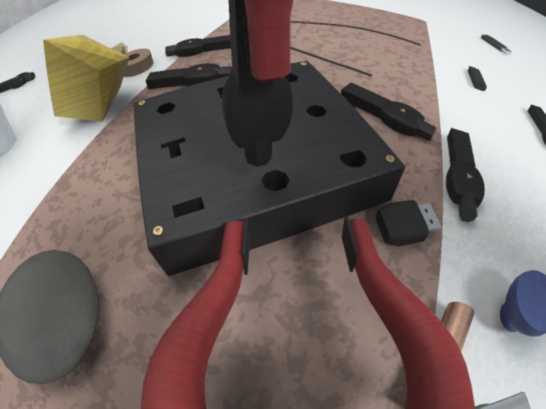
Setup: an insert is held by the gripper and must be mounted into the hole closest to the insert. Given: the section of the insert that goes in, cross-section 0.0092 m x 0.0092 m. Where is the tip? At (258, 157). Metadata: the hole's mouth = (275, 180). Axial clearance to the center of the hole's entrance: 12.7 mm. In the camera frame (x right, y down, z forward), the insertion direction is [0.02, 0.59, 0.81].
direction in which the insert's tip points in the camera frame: [-0.02, 0.60, 0.80]
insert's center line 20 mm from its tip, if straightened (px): (254, 114)
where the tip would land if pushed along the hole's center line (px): (260, 180)
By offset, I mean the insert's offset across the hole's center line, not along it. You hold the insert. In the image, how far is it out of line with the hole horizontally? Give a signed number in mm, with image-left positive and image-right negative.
+6.1 mm
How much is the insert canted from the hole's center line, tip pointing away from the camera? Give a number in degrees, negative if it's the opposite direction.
0
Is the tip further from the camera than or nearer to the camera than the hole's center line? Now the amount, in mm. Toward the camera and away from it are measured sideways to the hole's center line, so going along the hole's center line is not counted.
0.5 mm further
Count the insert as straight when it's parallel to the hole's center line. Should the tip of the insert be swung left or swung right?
It should be swung right.
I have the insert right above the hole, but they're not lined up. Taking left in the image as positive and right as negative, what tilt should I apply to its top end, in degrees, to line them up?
2°
